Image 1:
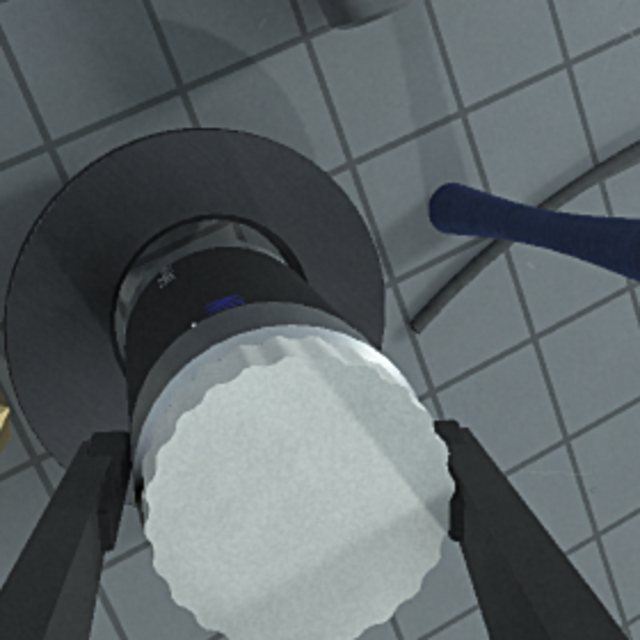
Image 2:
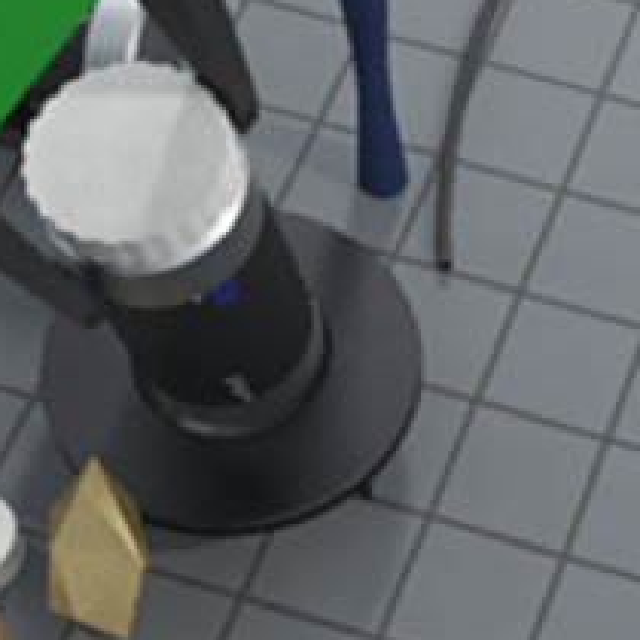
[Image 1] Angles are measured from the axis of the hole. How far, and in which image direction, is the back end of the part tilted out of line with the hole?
9° to the left

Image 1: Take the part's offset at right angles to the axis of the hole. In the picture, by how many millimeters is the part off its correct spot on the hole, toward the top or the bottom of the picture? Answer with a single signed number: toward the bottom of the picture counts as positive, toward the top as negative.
+2.6 mm

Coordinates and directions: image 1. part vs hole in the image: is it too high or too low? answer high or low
low

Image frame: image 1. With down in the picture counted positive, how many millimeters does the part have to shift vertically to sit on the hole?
-2.6 mm
